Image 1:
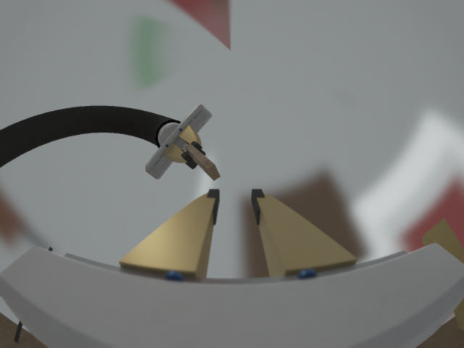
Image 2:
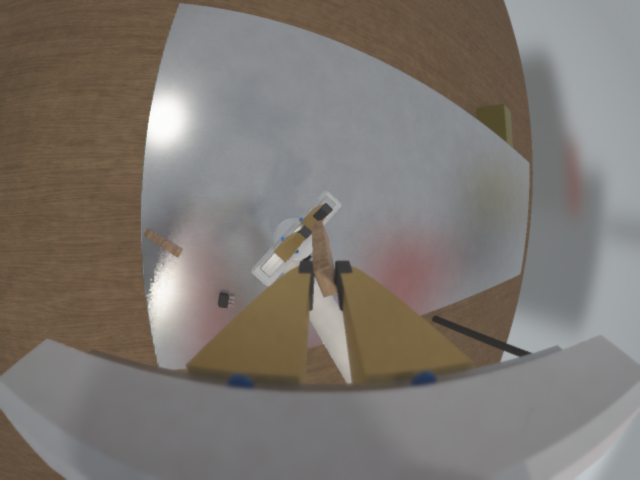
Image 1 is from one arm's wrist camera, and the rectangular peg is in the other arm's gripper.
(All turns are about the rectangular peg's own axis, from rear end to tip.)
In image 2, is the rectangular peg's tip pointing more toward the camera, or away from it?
away
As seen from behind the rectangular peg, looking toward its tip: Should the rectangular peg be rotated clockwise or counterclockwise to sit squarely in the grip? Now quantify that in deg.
19.4° clockwise
